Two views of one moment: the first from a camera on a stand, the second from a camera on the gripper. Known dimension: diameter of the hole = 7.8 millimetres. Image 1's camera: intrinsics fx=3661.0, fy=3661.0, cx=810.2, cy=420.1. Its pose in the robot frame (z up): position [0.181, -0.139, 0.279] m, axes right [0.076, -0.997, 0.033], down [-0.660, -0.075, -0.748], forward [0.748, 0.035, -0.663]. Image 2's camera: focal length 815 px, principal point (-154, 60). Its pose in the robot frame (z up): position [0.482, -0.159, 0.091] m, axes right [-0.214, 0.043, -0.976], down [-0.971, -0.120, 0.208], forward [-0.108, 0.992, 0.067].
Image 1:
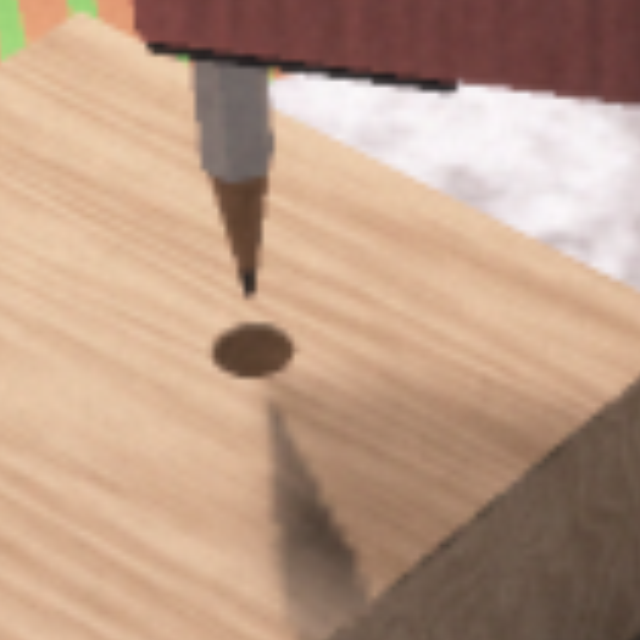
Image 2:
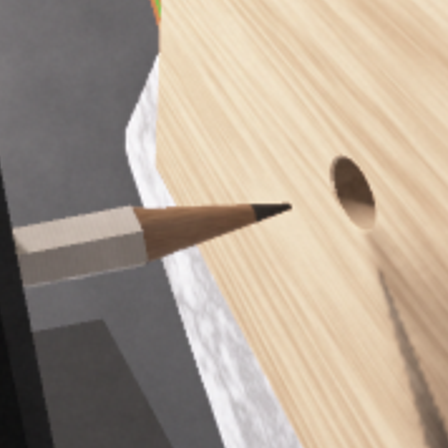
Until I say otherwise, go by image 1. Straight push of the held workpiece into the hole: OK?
Yes. It's lined up and straight, so push it straight in.
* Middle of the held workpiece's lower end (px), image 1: (250, 297)
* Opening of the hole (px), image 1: (253, 349)
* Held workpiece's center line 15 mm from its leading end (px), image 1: (239, 173)
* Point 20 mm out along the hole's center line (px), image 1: (238, 187)
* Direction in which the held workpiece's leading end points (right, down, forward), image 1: [-0.03, 0.75, 0.66]
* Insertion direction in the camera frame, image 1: [-0.03, 0.75, 0.66]
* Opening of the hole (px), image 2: (351, 193)
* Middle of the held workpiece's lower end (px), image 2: (290, 206)
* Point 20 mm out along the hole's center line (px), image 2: (164, 230)
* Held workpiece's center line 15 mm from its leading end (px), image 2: (150, 233)
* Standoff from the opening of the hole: 7 mm
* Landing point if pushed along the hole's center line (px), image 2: (352, 194)
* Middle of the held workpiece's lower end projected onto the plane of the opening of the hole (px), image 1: (254, 350)

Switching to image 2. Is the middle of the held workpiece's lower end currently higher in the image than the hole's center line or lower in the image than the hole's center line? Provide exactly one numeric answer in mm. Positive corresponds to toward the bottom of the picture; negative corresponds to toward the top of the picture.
0

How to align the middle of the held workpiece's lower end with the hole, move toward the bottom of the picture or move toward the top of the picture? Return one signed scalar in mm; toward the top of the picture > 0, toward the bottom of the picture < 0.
0
